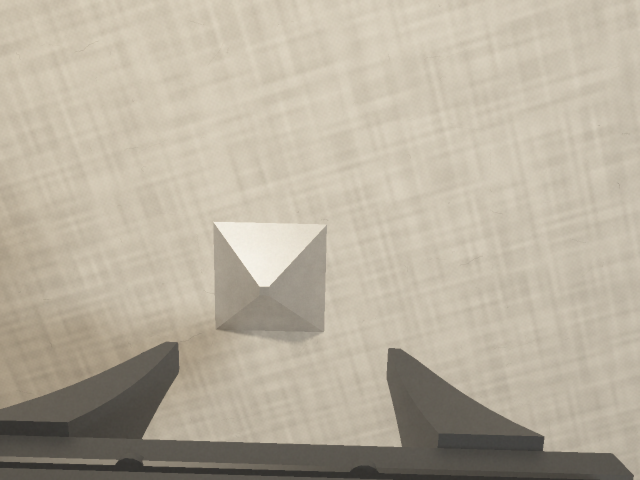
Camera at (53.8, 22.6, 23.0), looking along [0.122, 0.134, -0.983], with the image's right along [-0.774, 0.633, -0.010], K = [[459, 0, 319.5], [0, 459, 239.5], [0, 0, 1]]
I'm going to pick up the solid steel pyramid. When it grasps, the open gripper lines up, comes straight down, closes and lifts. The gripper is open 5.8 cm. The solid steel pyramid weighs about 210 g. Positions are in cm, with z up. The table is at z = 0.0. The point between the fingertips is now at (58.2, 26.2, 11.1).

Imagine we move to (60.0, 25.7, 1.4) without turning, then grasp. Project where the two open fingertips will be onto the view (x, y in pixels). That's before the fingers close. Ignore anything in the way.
(206, 284) and (325, 288)

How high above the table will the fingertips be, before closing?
1.4 cm

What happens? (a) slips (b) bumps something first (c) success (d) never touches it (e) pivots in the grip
a

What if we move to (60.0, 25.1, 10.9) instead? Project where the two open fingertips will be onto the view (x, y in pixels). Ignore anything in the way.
(106, 360) and (312, 366)

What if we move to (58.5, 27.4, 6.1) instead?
(234, 328) and (382, 332)

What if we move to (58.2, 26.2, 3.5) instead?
(232, 282) and (364, 286)
